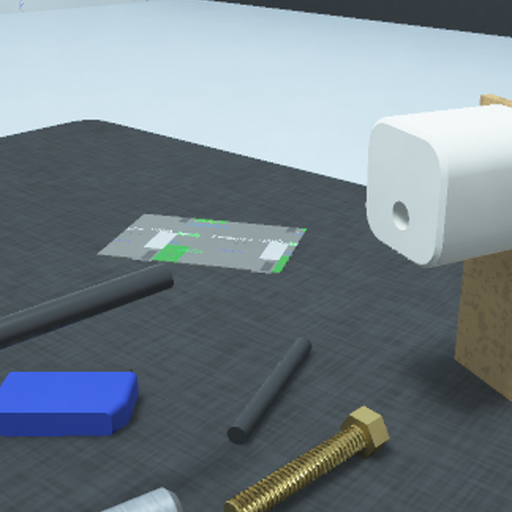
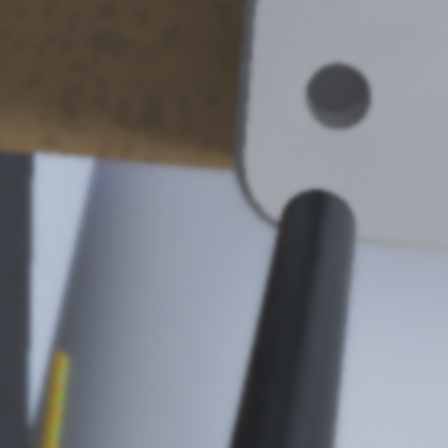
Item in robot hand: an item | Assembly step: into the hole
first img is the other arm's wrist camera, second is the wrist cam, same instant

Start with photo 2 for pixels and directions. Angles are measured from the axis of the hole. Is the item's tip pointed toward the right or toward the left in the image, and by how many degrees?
Toward the right, 5°
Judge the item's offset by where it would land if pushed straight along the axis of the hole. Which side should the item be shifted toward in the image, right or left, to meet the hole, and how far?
Right, 4.1 mm
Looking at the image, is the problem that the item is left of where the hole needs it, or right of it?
It's left of it.
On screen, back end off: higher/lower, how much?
Lower, 9°
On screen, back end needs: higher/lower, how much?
Higher, 9°
